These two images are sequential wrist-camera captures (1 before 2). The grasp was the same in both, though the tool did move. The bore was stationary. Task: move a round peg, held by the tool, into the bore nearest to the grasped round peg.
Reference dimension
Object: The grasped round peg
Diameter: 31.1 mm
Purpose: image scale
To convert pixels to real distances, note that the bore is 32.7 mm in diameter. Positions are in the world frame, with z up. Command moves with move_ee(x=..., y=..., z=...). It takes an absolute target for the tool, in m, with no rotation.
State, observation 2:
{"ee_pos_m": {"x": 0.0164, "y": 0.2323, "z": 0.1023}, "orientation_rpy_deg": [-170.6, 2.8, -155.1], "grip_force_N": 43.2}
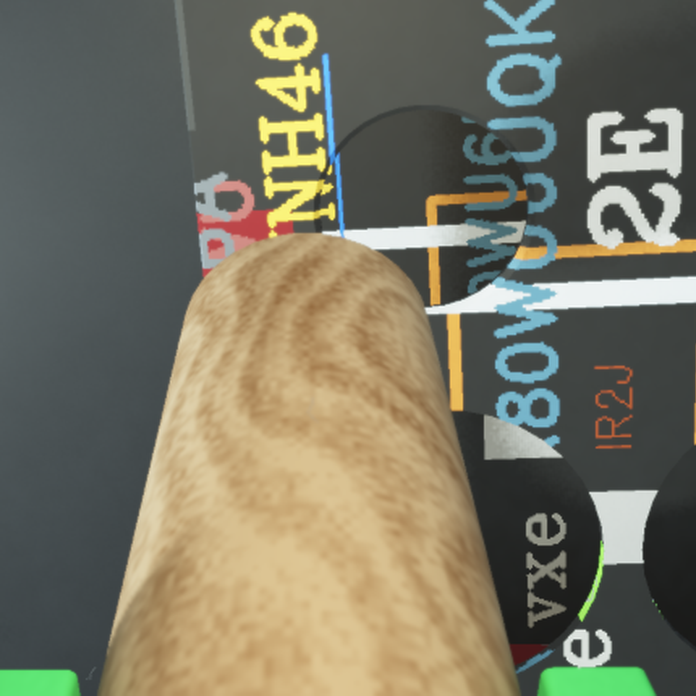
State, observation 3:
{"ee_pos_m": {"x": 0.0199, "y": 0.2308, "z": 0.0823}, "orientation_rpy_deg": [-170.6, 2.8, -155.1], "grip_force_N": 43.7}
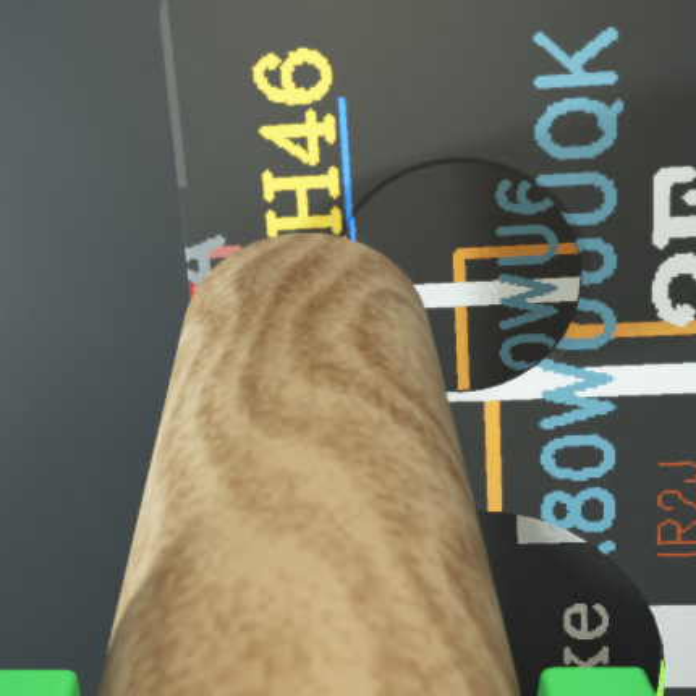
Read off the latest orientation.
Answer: [-170.6, 2.8, -155.1]
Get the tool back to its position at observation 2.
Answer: move_ee(x=0.0164, y=0.2323, z=0.1023)
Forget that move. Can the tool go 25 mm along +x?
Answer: move_ee(x=0.0449, y=0.2308, z=0.0823)
